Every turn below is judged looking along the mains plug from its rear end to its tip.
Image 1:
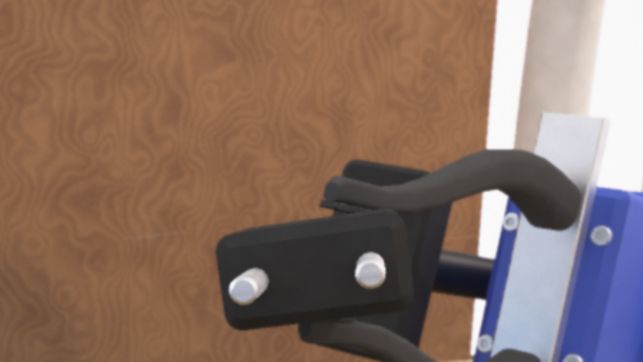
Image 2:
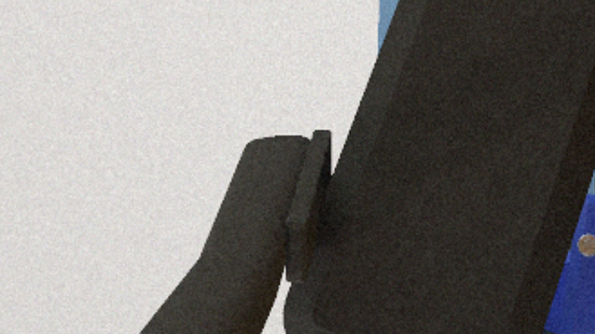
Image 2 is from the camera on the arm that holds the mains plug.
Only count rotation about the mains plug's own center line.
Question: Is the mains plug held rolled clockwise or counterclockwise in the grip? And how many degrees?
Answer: clockwise, 18°

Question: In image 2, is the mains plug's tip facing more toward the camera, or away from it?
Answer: away
